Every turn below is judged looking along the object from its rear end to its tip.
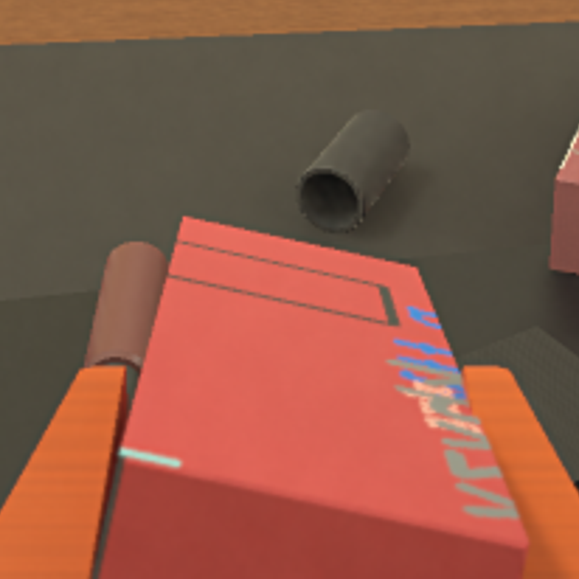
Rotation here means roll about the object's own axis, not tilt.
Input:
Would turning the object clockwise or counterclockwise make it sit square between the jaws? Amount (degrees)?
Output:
counterclockwise, 13°

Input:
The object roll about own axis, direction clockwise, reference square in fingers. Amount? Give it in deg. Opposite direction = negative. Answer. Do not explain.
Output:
13
